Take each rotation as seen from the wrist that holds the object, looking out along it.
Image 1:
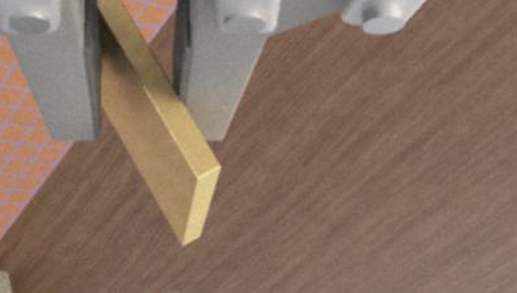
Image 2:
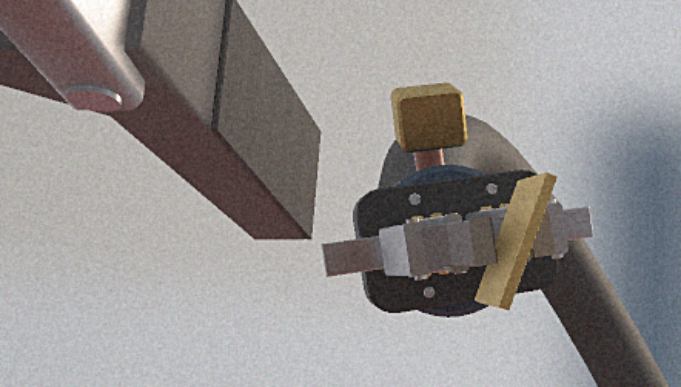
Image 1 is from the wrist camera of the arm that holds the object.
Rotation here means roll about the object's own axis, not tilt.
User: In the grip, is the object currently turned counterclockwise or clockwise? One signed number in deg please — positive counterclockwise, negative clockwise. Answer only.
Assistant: 29

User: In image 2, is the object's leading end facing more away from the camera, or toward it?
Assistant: Toward
